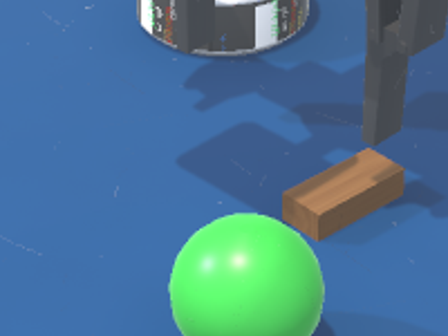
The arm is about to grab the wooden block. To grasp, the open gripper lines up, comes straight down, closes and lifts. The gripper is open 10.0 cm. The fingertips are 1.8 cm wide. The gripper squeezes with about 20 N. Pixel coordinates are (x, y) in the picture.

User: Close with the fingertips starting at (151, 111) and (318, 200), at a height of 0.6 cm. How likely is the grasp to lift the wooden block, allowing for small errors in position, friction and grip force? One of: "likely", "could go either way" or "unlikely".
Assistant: unlikely
